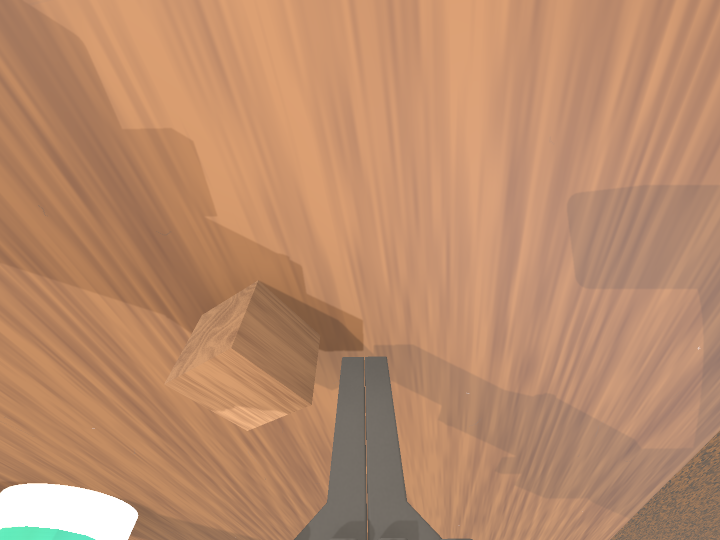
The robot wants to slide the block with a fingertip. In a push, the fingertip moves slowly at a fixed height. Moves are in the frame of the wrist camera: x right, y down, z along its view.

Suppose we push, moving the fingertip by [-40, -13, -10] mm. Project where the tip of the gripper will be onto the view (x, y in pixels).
[248, 344]

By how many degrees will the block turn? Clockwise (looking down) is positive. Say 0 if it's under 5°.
-17

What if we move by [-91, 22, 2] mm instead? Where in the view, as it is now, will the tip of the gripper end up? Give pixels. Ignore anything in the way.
[126, 429]

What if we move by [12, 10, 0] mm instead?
[395, 398]

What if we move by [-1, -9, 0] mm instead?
[363, 347]
